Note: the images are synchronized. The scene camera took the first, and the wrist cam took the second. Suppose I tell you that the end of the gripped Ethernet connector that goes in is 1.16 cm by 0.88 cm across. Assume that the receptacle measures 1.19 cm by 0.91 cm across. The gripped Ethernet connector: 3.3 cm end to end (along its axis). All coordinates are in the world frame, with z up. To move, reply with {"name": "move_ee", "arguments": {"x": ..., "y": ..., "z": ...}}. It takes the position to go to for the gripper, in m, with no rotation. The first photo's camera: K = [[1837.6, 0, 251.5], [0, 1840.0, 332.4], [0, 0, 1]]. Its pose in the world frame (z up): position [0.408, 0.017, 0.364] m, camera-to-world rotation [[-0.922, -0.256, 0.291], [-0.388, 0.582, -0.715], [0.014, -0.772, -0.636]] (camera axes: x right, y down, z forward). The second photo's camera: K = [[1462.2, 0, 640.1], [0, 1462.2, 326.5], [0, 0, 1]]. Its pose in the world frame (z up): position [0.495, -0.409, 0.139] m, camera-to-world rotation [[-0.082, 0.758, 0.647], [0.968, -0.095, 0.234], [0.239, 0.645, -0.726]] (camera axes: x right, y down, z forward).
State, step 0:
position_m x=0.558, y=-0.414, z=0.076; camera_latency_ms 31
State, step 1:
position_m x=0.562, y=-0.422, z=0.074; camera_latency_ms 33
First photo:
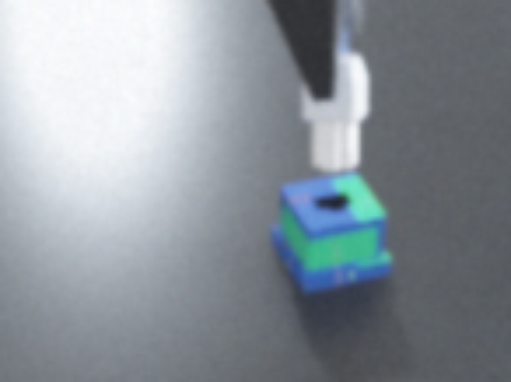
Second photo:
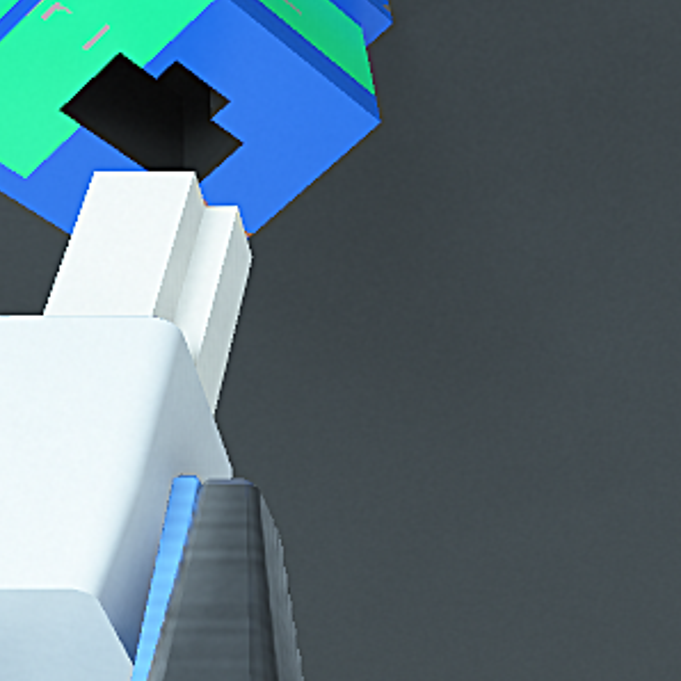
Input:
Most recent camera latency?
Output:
33 ms

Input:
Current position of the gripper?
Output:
x=0.562, y=-0.422, z=0.074

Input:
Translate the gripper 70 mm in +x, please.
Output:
{"name": "move_ee", "arguments": {"x": 0.632, "y": -0.422, "z": 0.074}}

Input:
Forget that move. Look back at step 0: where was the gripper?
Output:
x=0.558, y=-0.414, z=0.076
